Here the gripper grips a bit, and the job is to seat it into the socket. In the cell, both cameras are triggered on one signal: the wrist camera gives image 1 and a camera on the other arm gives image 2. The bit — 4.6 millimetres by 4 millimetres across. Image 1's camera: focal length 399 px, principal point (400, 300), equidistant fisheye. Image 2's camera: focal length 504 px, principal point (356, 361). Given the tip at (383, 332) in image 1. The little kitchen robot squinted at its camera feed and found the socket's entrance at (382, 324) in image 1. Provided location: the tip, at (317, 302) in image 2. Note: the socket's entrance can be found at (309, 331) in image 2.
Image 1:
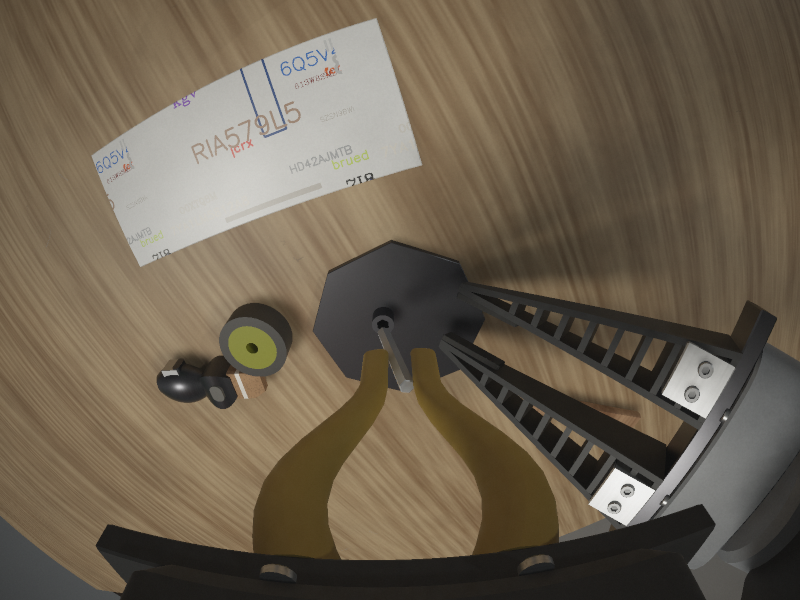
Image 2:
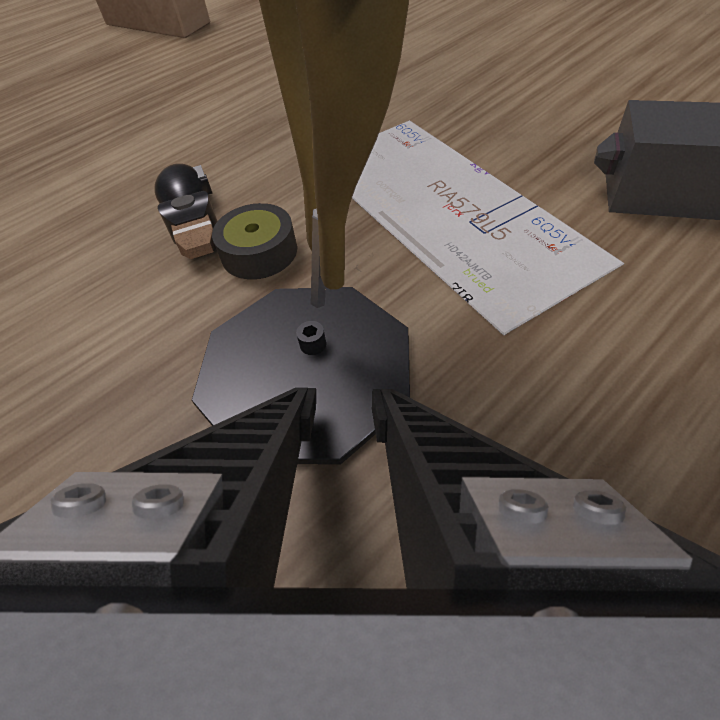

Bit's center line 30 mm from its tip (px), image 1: (402, 376)
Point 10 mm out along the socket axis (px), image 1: (382, 339)
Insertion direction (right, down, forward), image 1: [-0.01, -0.47, 0.88]
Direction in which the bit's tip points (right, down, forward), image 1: [-0.22, -0.34, 0.91]
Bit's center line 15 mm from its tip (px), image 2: (319, 269)
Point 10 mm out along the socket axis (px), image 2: (304, 308)
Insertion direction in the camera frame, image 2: [0.08, 0.60, 0.80]
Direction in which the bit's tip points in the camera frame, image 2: [-0.09, 0.46, 0.88]
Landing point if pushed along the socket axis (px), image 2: (323, 329)
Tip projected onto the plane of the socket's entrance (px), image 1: (384, 315)
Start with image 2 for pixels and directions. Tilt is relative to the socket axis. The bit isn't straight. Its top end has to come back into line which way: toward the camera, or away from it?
away
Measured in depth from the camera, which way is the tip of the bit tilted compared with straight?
Away from the camera
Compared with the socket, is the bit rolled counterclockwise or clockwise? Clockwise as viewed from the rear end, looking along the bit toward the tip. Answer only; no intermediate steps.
Counterclockwise
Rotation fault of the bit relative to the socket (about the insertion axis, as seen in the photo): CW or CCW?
CCW
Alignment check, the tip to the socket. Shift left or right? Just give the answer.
Left
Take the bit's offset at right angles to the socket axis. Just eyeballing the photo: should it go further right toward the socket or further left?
It should go further left.
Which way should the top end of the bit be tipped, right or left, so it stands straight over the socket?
It should be tipped left.
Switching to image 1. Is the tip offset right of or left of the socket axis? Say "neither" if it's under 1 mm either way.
neither
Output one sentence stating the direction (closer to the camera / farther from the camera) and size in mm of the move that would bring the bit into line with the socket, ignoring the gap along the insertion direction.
Move it 4.2 mm farther from the camera.
